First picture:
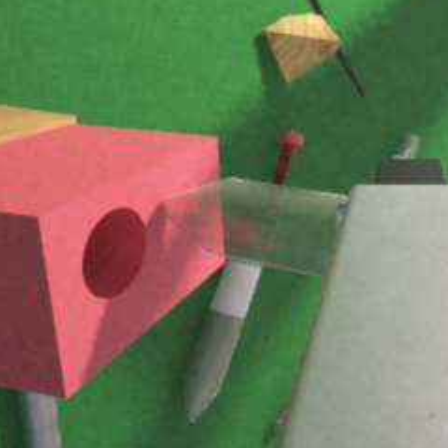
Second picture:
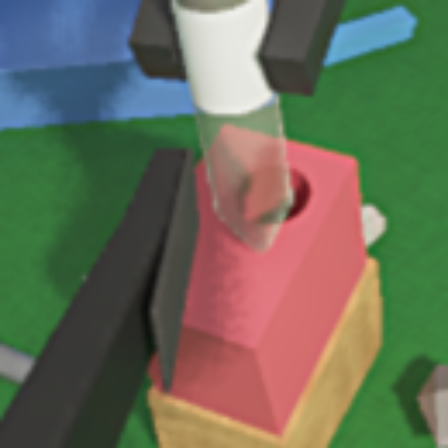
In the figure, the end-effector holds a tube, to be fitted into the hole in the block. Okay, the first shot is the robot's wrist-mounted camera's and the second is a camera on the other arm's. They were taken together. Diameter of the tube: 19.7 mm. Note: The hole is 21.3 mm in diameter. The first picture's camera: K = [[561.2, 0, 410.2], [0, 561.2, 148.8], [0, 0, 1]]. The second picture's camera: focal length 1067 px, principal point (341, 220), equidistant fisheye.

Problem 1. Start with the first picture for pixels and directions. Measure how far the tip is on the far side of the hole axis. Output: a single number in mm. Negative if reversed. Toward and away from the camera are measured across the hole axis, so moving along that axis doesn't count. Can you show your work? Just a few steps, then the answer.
The first picture: tip at (166, 205), hole at (116, 252)
The second picture: tip at (260, 246), hole at (273, 194)
Let g be the gap along the axis, d the offset away from the first picture's camera, and s the offset downward in the first picture
s ≈ -12.8 mm
In the first picture it looks 8.8 mm out along the axis: 0.8 g + 0.6 d + 0.03 s = 8.8
In the second picture it looks -6.1 mm across the axis (right is positive): -0.88 d - 0.47 s = -6.1
Solving: g = 1.2 mm, d = 13.8 mm
Answer: 13.8
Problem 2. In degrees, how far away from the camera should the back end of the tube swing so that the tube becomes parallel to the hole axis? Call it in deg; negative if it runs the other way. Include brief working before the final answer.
Tip at (166, 205)
30 mm back along its center line: (268, 224)
If it were straight, that would be at (273, 218)
The difference has a component of 3.9 px nearer to the camera
At about 1.66 px/mm, that's 3.9 / 1.66 = 2.3 mm
Its back end leans asin(2.3 / 30) = 4° that way, so its tip points further from the camera
Answer: 4
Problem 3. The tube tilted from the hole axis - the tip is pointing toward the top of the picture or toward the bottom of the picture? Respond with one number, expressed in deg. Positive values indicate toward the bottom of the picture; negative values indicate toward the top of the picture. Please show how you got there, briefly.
Tip at (166, 205)
30 mm back along its center line: (268, 224)
If it were straight, that would be at (273, 218)
The difference has a component of 6.9 px toward the bottom of the picture
At about 4.06 px/mm, that's 6.9 / 4.06 = 1.7 mm
Its back end leans asin(1.7 / 30) = 3° that way, so its tip points toward the top of the picture
Answer: -3
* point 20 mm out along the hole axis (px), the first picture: (194, 263)
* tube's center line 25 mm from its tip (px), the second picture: (249, 180)
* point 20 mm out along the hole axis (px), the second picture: (263, 146)
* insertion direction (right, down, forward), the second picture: [0.08, 0.61, 0.79]
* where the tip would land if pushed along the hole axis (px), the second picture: (261, 249)
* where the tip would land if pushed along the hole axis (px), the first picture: (162, 205)
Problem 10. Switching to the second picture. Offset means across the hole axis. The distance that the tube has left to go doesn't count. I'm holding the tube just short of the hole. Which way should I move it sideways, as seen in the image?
Right.
